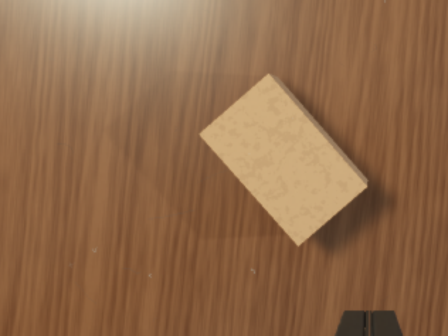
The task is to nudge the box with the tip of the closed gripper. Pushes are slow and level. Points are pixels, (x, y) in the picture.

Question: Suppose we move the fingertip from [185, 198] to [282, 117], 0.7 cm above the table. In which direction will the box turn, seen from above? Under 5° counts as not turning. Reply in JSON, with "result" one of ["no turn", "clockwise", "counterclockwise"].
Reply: {"result": "clockwise"}
